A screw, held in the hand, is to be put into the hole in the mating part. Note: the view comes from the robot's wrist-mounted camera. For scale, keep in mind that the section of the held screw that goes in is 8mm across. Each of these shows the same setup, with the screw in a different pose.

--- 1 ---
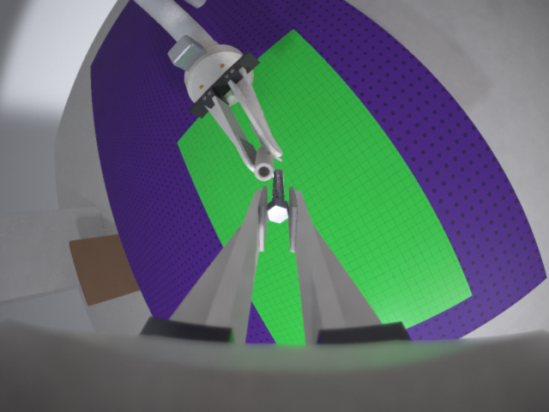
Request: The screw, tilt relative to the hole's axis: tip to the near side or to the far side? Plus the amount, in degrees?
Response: 2° to the near side
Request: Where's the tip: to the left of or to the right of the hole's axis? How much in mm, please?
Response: 11.0 mm right
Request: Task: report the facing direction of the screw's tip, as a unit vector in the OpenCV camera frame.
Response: [0.01, -0.56, 0.83]

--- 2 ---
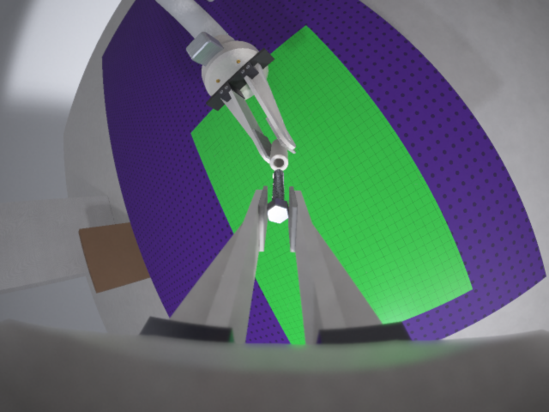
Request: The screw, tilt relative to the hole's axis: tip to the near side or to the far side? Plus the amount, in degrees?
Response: 0°
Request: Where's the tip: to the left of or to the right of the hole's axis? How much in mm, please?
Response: 0.0 mm
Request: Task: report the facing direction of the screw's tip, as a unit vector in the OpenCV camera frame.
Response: [0.01, -0.56, 0.83]

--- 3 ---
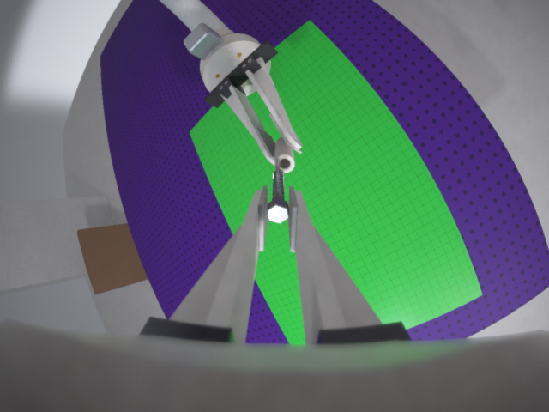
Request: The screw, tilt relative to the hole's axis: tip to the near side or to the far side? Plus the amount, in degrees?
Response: 0°
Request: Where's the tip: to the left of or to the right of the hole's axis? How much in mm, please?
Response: 4.3 mm left
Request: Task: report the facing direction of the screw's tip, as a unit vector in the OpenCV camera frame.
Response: [0.01, -0.56, 0.83]

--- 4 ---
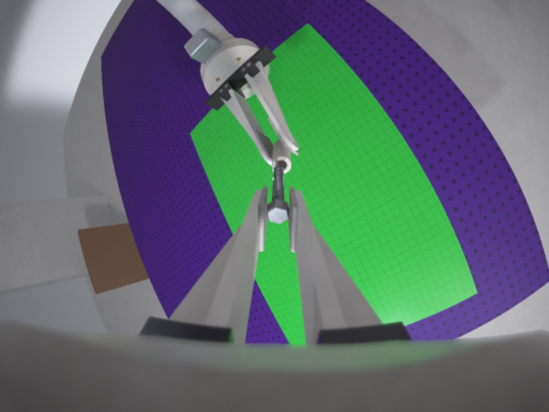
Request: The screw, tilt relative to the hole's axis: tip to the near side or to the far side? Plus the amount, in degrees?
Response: 4° to the near side
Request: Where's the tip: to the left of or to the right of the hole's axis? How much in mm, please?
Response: 2.2 mm left
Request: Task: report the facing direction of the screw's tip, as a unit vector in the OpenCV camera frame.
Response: [0.01, -0.62, 0.78]

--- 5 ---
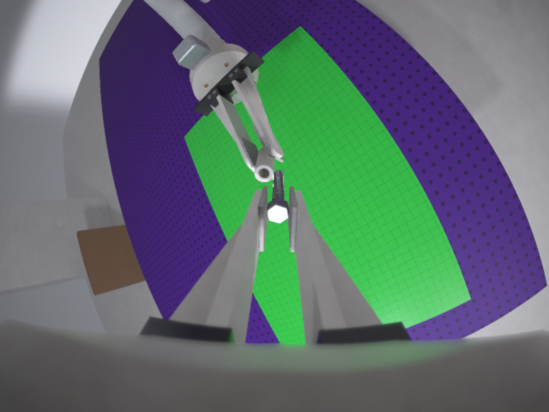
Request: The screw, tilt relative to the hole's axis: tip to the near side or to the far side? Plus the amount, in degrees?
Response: 1° to the far side
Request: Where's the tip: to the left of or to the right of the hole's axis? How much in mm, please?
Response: 11.2 mm right
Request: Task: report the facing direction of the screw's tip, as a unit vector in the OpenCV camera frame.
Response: [0.01, -0.55, 0.84]
